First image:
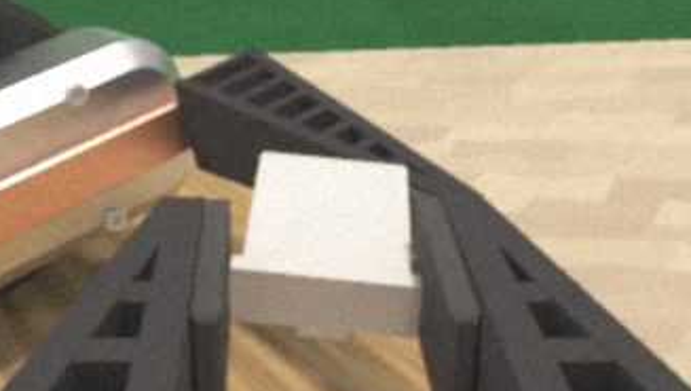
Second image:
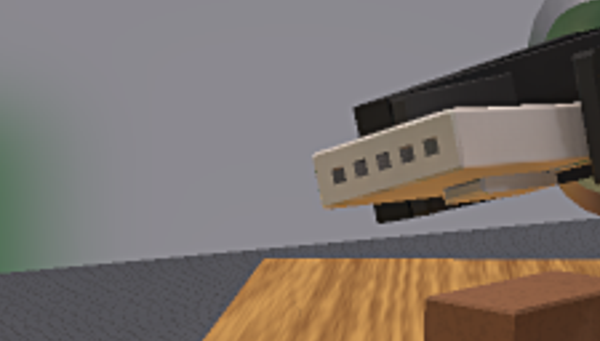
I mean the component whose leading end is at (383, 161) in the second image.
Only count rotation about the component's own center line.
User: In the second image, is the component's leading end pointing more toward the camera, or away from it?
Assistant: toward
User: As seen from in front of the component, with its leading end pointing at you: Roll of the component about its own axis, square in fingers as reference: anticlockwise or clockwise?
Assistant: anticlockwise
